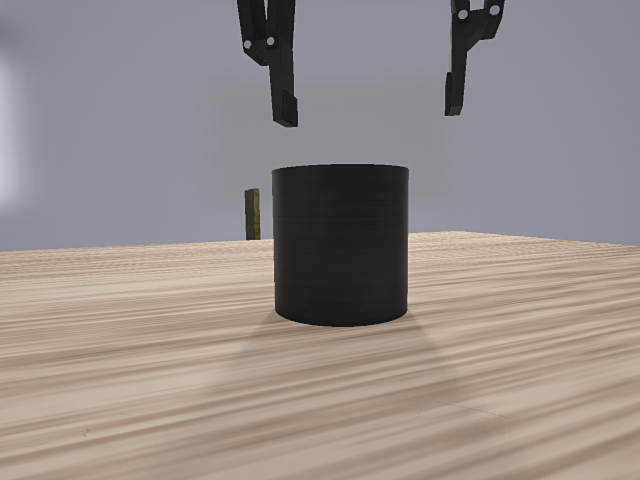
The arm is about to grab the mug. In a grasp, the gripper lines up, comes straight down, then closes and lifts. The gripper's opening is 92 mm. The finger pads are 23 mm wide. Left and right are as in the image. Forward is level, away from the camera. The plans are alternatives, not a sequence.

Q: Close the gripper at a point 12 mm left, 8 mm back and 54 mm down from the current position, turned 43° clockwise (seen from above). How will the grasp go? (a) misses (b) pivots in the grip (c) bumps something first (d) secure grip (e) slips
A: d

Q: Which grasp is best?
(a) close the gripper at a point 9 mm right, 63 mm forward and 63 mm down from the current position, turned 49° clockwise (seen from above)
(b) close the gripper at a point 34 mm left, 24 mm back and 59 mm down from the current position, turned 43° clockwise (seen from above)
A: (b)

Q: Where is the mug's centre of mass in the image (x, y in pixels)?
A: [343, 249]

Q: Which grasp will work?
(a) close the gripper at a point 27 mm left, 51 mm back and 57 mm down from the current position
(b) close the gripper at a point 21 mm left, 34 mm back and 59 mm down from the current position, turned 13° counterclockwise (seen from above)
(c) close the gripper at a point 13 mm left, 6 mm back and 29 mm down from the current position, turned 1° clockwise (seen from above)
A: (b)

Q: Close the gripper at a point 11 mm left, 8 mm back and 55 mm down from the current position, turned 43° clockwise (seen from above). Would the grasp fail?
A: No

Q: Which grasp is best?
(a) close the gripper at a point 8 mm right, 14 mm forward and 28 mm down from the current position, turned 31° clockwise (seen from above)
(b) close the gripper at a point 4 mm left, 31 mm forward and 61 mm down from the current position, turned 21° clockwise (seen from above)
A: (b)

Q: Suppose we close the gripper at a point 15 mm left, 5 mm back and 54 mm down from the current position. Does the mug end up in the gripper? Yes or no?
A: Yes

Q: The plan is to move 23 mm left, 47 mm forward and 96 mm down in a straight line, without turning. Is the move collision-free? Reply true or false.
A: true
